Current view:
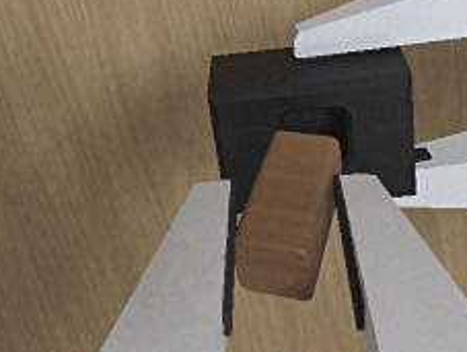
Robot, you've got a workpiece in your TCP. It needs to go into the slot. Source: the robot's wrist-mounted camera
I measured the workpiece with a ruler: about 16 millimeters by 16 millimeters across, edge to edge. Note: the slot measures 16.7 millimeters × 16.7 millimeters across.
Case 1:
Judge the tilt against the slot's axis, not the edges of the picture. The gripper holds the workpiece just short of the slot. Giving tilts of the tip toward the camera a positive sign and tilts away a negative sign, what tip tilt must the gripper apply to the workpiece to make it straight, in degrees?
-8.5°
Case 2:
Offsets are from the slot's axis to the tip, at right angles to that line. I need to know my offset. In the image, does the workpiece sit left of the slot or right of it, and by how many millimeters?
Left of it, 3 mm
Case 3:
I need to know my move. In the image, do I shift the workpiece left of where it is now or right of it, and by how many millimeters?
Right of it, 3 mm
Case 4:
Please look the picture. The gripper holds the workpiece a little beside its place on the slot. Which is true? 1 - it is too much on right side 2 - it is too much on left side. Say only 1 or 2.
2
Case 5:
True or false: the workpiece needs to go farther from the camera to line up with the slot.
True
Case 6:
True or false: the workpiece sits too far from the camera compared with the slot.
False
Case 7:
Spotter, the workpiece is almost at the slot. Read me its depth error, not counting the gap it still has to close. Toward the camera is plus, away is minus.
+7 mm
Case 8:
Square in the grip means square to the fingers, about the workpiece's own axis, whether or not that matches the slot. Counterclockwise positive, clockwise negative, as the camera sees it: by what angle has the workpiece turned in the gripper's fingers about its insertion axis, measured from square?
3.9°
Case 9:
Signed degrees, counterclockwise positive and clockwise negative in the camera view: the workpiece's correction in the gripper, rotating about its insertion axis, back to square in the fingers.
-3.9°
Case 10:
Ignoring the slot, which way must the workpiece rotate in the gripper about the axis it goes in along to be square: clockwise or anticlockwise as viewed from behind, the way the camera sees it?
clockwise
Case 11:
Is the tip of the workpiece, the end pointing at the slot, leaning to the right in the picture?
Yes
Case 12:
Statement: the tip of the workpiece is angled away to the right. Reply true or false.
true
